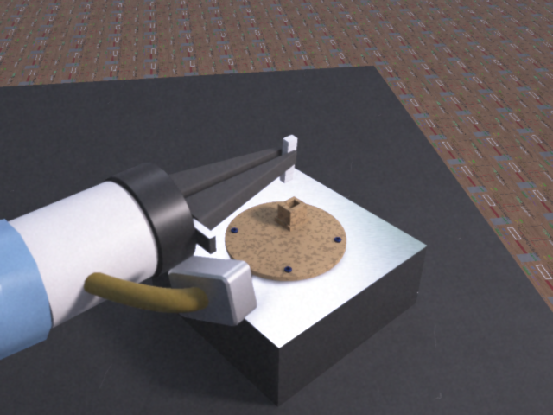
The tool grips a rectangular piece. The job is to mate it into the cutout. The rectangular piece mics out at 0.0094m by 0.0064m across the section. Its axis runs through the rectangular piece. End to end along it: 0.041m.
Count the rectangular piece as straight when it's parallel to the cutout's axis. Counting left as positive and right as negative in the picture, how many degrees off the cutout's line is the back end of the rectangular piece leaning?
-3.6°
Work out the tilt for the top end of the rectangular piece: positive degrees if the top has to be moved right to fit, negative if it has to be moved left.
-3.6°
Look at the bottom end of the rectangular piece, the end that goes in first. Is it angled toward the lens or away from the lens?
away
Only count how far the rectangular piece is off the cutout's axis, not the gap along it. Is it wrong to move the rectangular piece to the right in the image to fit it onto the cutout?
No
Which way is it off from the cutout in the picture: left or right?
Left
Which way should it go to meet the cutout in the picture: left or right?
Right
